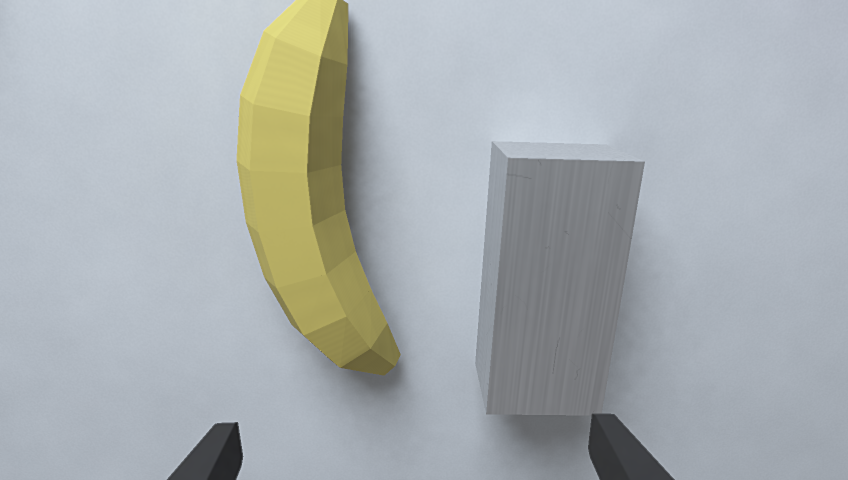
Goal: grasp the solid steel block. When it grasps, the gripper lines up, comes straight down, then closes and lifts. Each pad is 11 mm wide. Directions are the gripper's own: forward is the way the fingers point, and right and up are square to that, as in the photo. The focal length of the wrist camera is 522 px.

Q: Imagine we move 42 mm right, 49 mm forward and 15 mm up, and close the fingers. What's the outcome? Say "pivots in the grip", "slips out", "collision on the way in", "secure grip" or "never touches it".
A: secure grip
